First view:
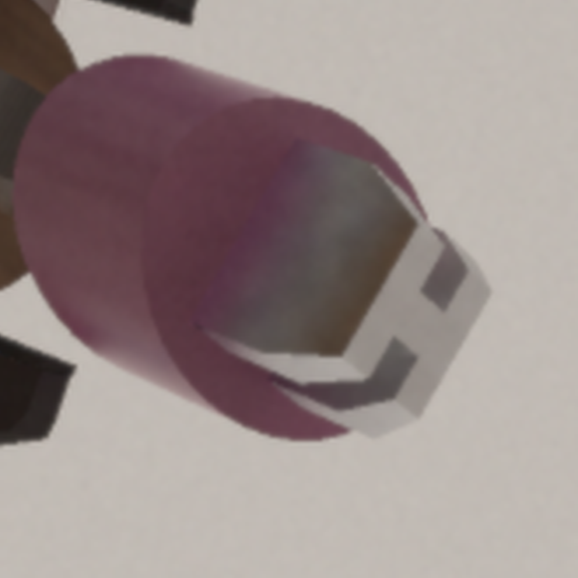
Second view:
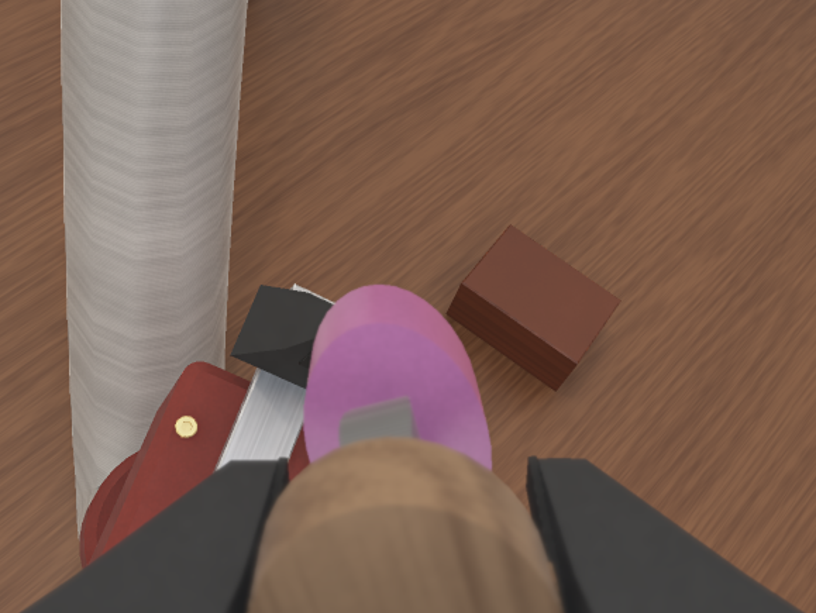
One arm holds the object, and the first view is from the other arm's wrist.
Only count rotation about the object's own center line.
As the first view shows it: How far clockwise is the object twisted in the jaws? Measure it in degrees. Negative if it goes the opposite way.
14
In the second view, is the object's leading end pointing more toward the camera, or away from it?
away
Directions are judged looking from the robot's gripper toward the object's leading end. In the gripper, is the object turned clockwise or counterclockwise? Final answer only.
counterclockwise
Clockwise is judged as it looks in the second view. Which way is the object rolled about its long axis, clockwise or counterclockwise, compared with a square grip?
counterclockwise
